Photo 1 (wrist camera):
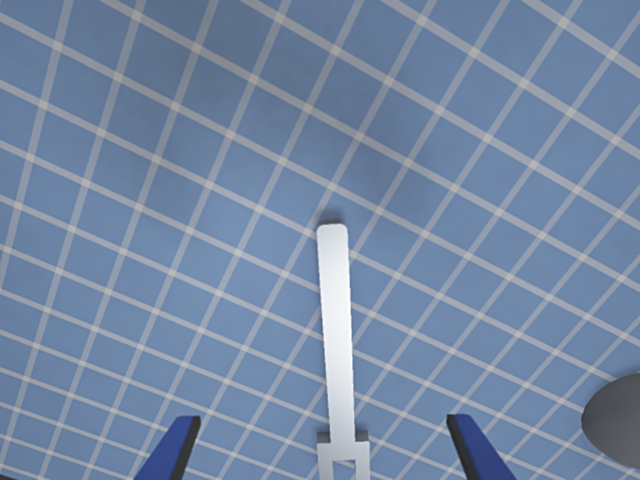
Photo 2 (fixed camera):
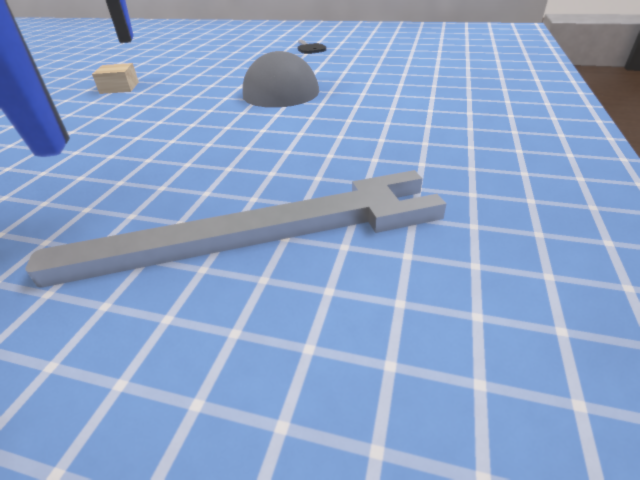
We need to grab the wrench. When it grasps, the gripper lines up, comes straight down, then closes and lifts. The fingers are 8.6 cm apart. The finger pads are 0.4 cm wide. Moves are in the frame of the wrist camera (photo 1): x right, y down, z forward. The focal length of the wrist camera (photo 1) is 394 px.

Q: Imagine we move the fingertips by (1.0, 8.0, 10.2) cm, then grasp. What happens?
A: It's held firmly, and lifts cleanly.

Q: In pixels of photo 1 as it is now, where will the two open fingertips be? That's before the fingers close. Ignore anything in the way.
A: (267, 474) and (408, 473)
